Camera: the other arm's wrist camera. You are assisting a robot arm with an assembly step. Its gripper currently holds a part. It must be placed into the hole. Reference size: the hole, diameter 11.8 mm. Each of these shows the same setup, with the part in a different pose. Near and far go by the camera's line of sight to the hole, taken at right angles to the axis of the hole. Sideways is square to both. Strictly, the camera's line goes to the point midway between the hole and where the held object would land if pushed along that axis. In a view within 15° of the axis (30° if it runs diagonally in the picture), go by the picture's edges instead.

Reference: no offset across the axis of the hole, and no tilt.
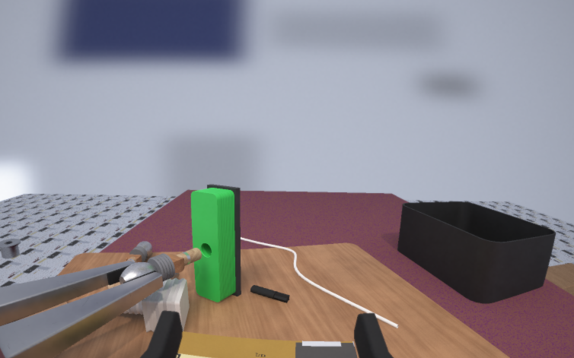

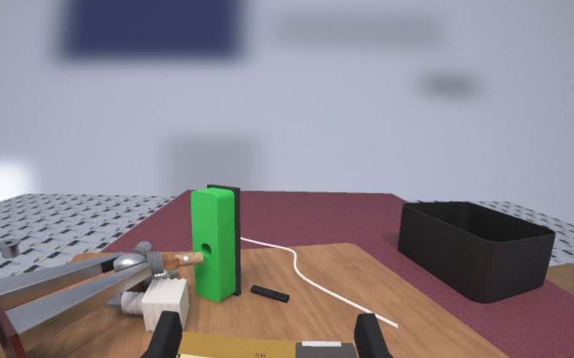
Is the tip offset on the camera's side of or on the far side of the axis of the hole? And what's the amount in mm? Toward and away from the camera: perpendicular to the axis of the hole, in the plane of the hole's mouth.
far side, 2.4 mm

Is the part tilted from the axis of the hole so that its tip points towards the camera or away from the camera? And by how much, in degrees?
towards, 30°
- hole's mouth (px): [206, 250]
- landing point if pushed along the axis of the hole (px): [206, 256]
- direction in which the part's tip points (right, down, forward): [0.91, -0.07, 0.41]

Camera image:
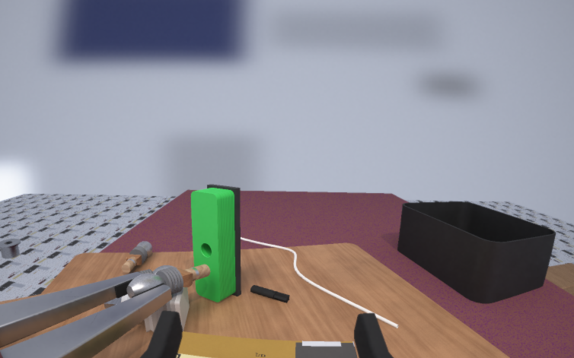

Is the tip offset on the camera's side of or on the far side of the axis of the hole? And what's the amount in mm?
camera's side, 1.4 mm
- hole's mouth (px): [206, 250]
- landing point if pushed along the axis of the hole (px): [214, 266]
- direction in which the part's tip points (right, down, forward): [0.54, -0.04, 0.84]

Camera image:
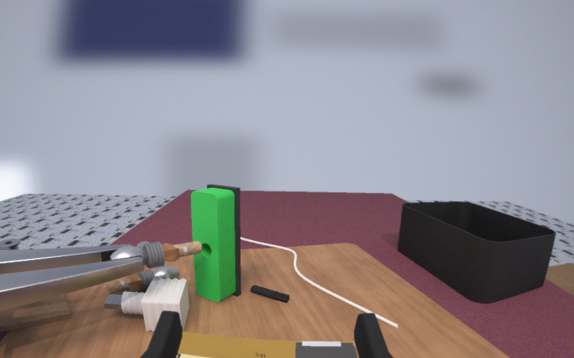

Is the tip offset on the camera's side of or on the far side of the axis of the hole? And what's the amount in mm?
camera's side, 2.5 mm

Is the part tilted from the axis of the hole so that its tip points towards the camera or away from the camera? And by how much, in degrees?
towards, 18°
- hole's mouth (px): [206, 250]
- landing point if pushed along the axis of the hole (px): [205, 244]
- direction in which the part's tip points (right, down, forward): [0.79, -0.09, 0.61]

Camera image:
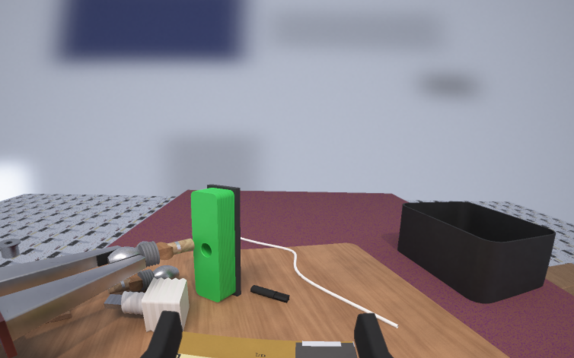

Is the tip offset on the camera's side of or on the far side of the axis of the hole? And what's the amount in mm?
far side, 9.7 mm

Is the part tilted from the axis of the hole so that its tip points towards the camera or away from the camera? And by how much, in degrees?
towards, 16°
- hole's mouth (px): [206, 250]
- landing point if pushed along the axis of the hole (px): [195, 243]
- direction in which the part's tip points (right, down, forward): [0.76, -0.14, 0.63]

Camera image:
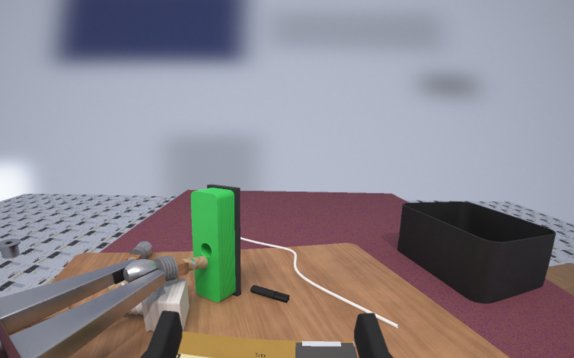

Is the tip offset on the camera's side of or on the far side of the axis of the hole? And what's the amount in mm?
far side, 5.7 mm

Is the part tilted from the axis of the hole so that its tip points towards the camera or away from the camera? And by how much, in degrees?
towards, 3°
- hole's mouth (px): [206, 250]
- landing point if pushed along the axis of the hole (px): [205, 261]
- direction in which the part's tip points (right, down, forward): [0.63, -0.01, 0.78]

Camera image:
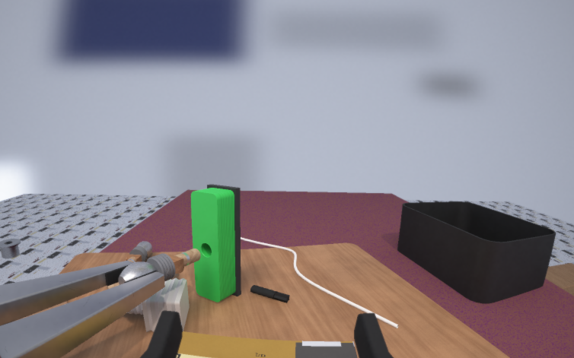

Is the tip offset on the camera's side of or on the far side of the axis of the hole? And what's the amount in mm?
camera's side, 4.9 mm

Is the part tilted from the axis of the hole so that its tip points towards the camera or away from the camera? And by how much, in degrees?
away, 4°
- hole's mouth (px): [206, 250]
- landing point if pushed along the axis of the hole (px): [209, 248]
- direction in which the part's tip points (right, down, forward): [0.47, -0.12, 0.87]
